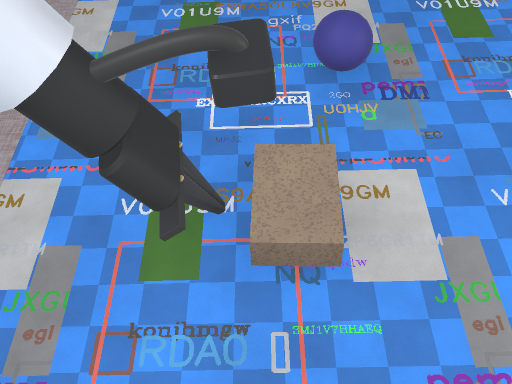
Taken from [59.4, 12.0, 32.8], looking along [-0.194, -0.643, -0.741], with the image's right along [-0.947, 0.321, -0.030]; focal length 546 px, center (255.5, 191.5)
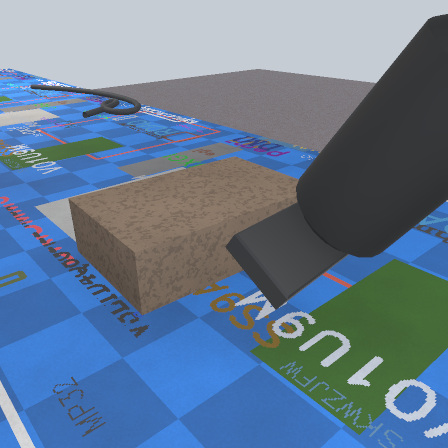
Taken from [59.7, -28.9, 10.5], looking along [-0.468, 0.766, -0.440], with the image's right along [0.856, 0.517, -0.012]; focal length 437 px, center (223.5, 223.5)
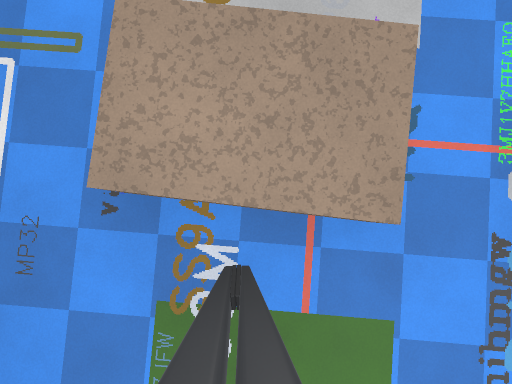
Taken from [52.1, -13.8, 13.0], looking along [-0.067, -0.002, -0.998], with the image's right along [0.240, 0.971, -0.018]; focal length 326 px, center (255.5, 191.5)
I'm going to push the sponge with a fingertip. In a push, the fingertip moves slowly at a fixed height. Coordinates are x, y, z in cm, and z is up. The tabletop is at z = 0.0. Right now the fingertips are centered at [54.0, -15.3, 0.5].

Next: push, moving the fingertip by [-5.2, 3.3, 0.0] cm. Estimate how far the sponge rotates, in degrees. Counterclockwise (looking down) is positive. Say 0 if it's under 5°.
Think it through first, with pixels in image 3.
The push goes from [237, 271] to [289, 119].
In image 3, it goes mostly up.
The center of mass is at [254, 118]. Projected to the push's height, it's at [255, 124].
The push's line passes right of the center of mass.
Pushing up, right of the center of mass, turns it counterclockwise.
Answer: 24
